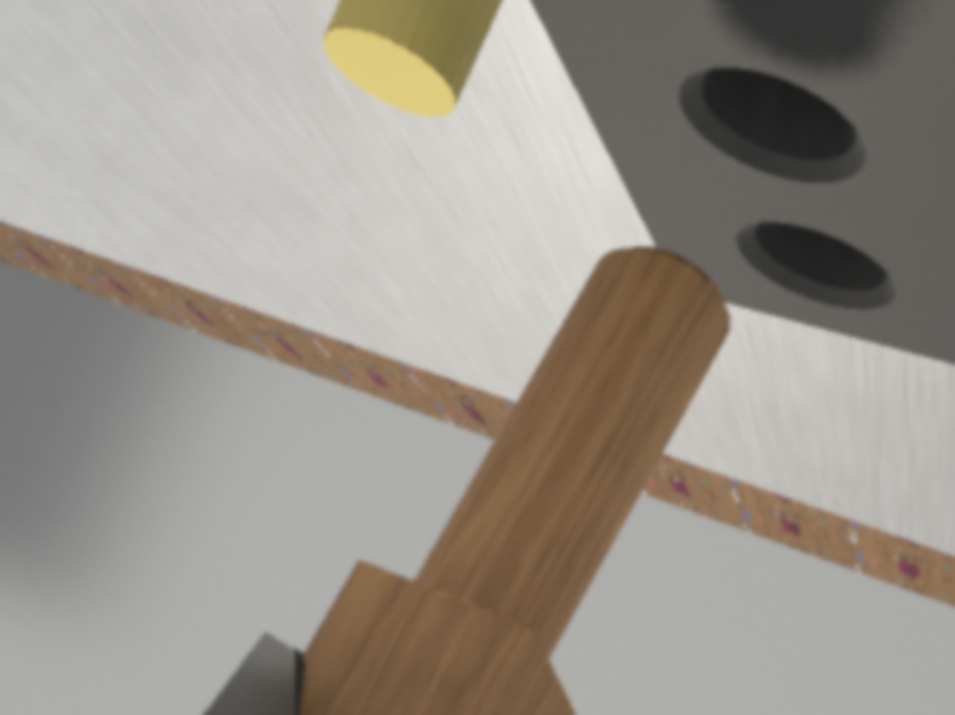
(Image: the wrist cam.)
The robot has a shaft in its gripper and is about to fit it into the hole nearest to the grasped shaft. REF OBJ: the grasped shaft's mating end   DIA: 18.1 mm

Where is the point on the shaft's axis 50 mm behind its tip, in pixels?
[473, 634]

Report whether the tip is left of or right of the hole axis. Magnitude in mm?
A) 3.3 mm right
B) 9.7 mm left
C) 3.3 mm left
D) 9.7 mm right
C

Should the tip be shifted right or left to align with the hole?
Right

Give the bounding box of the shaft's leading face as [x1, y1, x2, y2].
[617, 245, 723, 325]

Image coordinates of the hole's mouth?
[770, 127]

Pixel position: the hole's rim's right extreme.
[847, 160]

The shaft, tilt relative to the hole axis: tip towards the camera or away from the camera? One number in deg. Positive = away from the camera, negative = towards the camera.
11

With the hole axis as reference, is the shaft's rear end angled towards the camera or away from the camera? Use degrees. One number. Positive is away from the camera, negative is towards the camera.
-11

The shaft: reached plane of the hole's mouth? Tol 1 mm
No

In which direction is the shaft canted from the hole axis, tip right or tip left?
Right

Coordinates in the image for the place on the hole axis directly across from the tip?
[693, 299]

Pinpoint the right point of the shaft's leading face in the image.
[721, 313]

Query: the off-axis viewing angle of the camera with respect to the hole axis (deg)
65°

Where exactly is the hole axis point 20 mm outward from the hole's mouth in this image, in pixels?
[702, 279]

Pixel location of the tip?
[669, 286]

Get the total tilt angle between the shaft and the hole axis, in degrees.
12°
